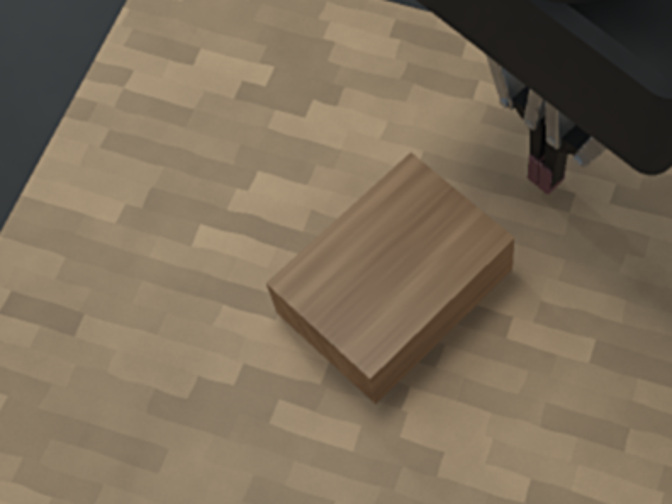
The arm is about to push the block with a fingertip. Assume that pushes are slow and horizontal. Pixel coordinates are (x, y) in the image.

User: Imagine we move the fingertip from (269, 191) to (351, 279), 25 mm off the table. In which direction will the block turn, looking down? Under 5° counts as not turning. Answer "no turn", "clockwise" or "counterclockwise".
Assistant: counterclockwise
